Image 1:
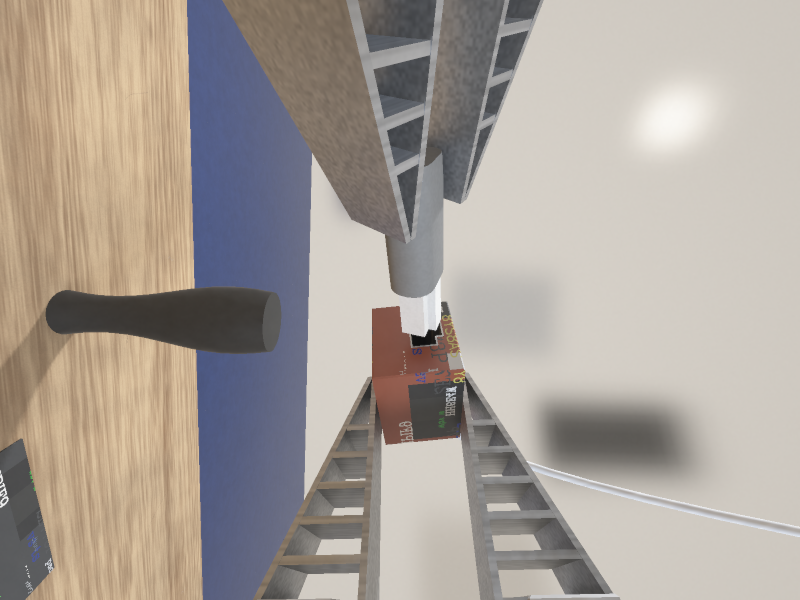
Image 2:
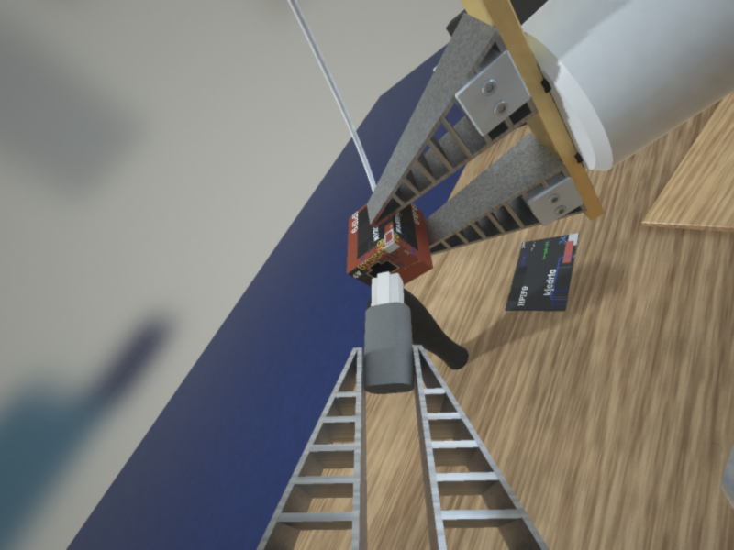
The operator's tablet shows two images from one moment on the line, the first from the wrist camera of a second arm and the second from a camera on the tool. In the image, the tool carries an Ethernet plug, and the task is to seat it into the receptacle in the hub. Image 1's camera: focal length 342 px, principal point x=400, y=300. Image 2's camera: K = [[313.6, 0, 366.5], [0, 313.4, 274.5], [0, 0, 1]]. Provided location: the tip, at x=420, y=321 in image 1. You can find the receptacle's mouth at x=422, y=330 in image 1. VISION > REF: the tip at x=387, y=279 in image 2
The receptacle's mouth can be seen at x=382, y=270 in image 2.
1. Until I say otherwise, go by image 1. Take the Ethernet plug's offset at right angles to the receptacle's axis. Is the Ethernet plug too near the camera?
Yes

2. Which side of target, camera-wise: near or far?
Near.

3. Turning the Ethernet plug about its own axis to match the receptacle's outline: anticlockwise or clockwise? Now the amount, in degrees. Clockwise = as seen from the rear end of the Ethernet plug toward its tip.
anticlockwise, 24 deg

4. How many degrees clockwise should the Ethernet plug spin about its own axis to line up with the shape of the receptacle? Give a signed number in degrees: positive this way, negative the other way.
-24

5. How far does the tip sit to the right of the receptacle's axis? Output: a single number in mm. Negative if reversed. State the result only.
-0.5

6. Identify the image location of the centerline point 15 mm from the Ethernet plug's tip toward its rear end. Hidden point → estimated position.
x=417, y=278

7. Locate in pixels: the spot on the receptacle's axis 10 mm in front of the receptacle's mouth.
x=421, y=306

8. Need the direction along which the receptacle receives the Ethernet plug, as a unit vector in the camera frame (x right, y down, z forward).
[0.07, 0.76, 0.65]

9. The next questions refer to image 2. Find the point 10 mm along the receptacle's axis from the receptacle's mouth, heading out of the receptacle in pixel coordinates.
x=383, y=289

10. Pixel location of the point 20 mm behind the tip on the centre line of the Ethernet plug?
x=387, y=321

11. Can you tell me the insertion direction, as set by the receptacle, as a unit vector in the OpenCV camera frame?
[-0.01, -0.79, 0.62]

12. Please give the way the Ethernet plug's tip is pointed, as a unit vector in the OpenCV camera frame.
[0.03, -0.81, 0.59]

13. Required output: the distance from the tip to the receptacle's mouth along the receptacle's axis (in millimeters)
5.7 mm

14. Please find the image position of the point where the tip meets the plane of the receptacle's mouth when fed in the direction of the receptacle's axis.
x=386, y=269

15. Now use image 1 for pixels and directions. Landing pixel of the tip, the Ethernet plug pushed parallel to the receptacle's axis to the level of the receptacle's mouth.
x=420, y=335
